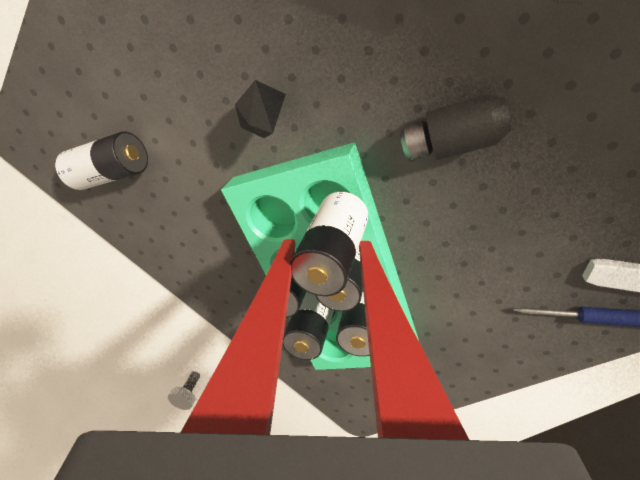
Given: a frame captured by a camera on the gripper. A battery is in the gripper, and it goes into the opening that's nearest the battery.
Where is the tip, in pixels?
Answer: (344, 213)
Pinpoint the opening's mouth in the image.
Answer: (327, 206)
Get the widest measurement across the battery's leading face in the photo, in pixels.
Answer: 49 px
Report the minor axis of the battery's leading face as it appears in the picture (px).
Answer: 40 px
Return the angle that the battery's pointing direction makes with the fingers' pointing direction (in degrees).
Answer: 15.1 degrees
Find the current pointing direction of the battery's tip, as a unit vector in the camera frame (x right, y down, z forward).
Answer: [0.28, -0.58, 0.76]
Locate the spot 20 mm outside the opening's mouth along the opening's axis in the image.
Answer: (319, 224)
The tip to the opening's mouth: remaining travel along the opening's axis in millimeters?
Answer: 10.3 mm
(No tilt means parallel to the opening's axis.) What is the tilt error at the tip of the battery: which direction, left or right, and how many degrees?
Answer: Right, 1.7°
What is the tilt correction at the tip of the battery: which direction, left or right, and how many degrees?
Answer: Left, 1.7°
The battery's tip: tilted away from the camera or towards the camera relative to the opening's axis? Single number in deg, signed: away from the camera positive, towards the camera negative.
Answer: -4.0
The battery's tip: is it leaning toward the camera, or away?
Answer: toward
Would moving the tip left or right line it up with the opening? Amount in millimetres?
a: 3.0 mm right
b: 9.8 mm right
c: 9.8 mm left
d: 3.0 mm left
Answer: c
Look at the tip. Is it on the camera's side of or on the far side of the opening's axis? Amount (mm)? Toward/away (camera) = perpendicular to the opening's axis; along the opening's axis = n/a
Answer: camera's side, 6.5 mm
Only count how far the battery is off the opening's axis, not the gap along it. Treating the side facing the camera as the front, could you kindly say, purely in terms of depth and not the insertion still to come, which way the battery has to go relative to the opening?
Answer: Toward the back
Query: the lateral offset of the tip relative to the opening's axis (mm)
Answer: 11.7 mm
